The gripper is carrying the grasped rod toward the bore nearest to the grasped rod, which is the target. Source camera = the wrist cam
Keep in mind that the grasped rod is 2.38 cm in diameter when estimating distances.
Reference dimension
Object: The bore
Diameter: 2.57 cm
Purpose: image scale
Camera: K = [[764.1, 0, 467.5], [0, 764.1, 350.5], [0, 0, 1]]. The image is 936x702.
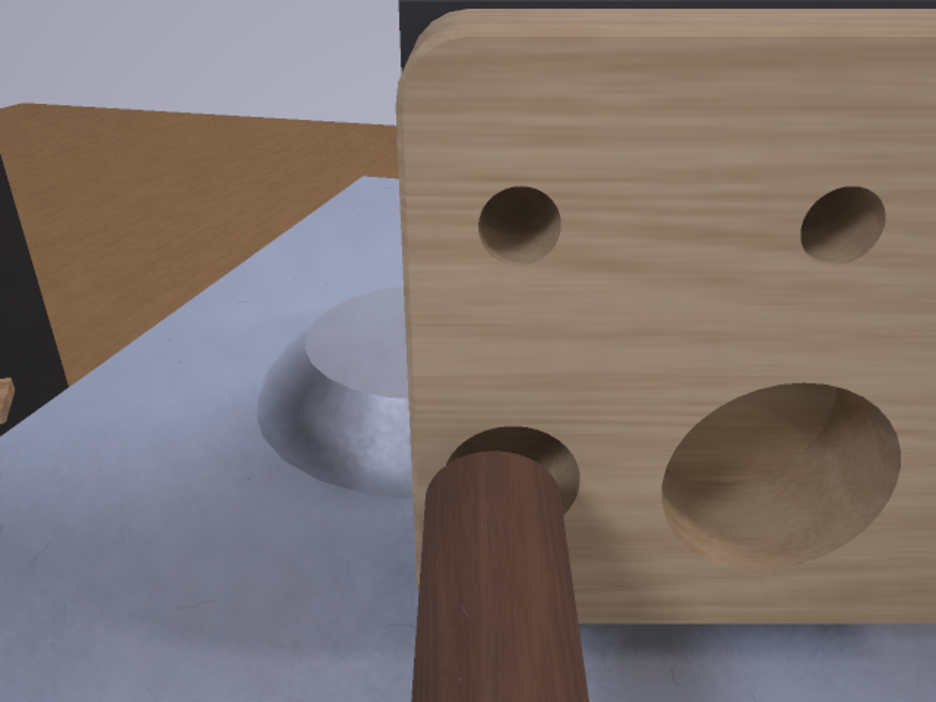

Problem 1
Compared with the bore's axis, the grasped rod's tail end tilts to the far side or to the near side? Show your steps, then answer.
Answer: If it were straight, the grasped rod would be seen about 40° from end-on
It's seen about 44° from end-on
Its tail end leans 44 - 40 = 4° to the far side, so its tip points to the near side
Answer: far side
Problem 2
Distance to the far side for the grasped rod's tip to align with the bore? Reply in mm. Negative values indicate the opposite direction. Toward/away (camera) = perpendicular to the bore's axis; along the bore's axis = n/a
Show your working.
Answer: Tip at [492, 496], bore at [510, 483]
Gap along the axis ≈ 6.4 mm
Pushed straight in, it lands at [491, 473]
Its miss has a component of 10.5 px to the near side
Scale that way ≈ 4.3 px/mm
Offset = 10.5 / 4.3 = 2.4 mm
Answer: +2.4
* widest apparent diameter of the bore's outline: 138 px
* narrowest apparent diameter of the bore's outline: 109 px
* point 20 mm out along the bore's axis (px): [517, 561]
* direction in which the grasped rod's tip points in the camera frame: [0.00, -0.55, 0.84]
